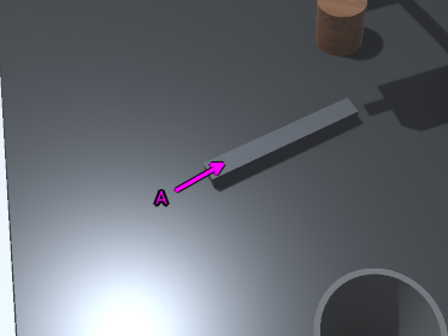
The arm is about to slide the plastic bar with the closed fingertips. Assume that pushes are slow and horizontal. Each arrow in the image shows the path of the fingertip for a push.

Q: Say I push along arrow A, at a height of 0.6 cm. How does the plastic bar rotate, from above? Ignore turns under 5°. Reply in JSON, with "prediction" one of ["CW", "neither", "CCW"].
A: {"prediction": "neither"}
